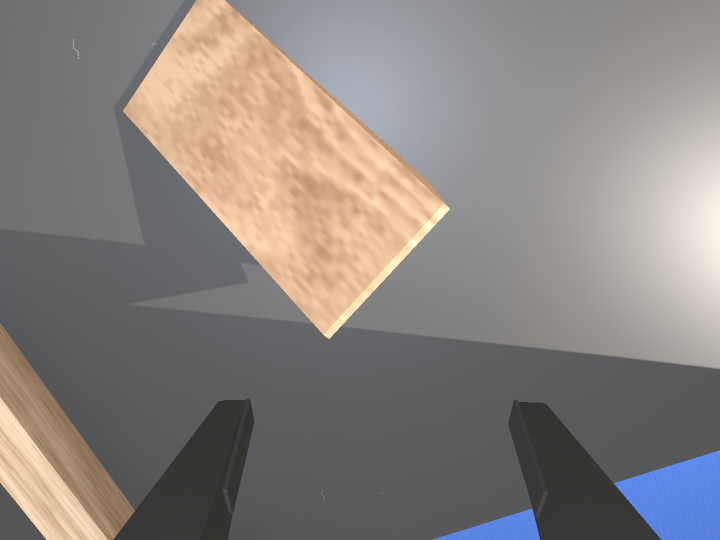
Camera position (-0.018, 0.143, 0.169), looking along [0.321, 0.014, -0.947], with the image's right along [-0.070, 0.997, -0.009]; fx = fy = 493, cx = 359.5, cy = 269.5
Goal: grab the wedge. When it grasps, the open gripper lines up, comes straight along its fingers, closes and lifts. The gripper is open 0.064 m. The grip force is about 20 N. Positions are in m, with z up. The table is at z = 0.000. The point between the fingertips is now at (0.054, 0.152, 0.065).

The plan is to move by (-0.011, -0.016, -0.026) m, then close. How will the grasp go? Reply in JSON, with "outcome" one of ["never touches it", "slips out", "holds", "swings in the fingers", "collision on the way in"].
{"outcome": "slips out"}

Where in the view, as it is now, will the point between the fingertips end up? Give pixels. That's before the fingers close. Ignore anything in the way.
(326, 320)

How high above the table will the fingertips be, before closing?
0.039 m

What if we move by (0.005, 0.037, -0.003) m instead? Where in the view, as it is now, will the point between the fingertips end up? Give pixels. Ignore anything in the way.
(522, 430)

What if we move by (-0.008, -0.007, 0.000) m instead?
(353, 380)

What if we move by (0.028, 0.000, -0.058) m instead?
(370, 383)

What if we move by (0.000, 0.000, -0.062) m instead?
(375, 310)

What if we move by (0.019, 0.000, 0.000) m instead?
(375, 474)

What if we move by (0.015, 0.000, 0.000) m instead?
(376, 461)
